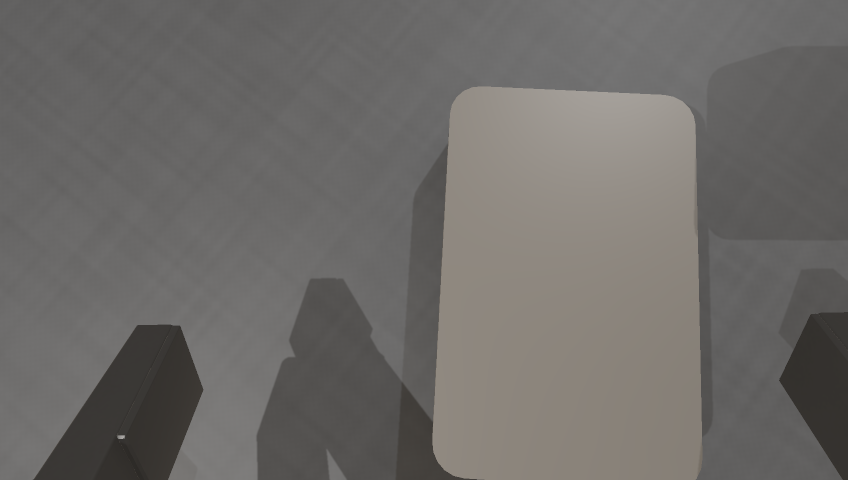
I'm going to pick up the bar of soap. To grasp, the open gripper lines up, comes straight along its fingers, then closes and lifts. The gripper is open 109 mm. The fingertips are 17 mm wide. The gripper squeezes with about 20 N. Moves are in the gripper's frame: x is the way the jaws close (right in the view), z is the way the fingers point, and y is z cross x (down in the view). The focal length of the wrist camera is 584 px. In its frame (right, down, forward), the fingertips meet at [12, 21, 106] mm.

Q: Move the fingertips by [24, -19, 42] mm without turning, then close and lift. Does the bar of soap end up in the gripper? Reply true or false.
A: true
